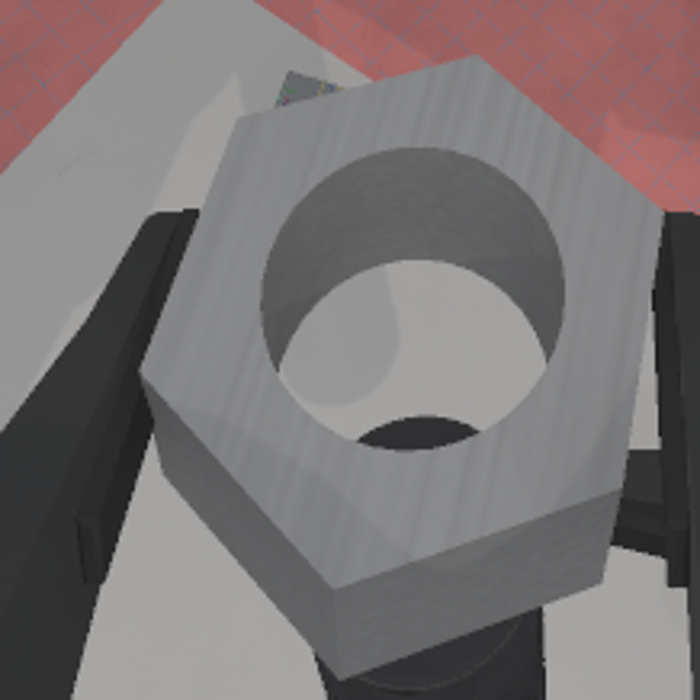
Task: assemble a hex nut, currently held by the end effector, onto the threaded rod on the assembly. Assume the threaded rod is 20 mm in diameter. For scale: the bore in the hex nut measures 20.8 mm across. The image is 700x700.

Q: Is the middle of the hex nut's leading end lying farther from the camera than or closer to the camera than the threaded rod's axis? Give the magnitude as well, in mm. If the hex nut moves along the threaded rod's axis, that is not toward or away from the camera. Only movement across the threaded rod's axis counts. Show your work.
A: Leading end at (413, 396), threaded rod at (417, 541)
Gap along the axis ≈ 15.7 mm
Pushed straight on, it lands at (425, 479)
Its miss has a component of 58.5 px farther from the camera
Scale that way ≈ 13.61 px/mm
Offset = 58.5 / 13.61 = 4.3 mm
Answer: 4.3 mm farther
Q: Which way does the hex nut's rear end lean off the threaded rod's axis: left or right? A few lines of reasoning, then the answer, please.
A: Leading end at (413, 396)
10 mm back along its center line: (413, 334)
If it were straight, that would be at (404, 335)
The difference has a component of 9.3 px right
At about 14.28 px/mm, that's 9.3 / 14.28 = 0.7 mm
Its rear end leans asin(0.7 / 10) = 4° that way, so its leading end points left
Answer: right
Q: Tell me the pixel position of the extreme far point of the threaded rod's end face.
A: (400, 423)
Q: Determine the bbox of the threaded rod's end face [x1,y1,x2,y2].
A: [302, 420, 531, 676]
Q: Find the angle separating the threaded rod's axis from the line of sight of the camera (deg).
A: 19
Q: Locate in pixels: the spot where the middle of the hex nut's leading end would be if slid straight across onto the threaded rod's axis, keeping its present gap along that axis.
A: (404, 460)
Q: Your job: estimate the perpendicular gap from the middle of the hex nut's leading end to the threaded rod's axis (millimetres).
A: 4.5
